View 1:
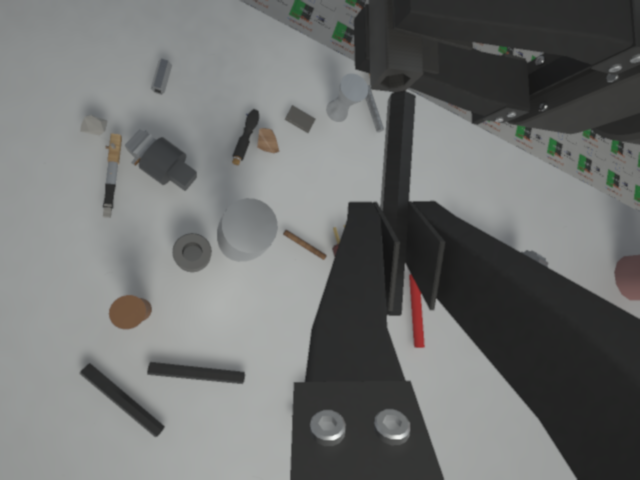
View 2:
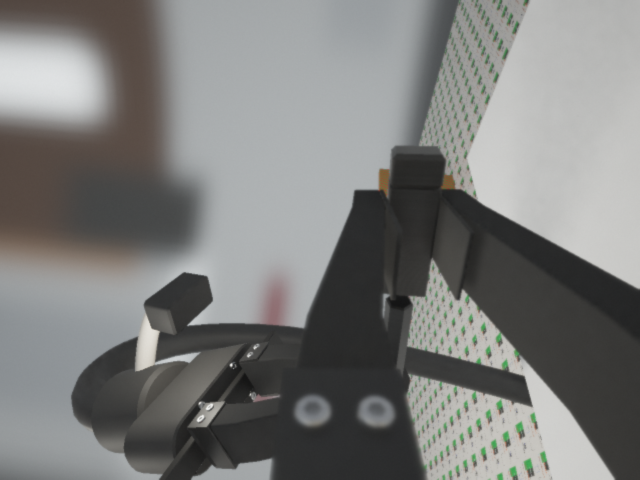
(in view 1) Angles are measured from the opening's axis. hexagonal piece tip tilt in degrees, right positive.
5
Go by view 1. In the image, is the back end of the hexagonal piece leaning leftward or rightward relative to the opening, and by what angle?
Leftward, 5°
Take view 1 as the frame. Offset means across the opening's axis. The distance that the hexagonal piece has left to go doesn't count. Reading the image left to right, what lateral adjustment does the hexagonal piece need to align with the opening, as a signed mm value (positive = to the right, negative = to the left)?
-2 mm
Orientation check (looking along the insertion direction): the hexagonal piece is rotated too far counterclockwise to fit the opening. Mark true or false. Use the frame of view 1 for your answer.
True
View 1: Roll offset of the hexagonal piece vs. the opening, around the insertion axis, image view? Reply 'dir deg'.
ccw 13
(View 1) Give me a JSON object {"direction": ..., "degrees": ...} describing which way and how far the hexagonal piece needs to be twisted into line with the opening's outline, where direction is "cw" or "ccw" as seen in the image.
{"direction": "cw", "degrees": 13}
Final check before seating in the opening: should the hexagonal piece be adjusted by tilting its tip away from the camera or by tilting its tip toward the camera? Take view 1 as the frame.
It should be adjusted by tilting its tip 3° toward the camera.
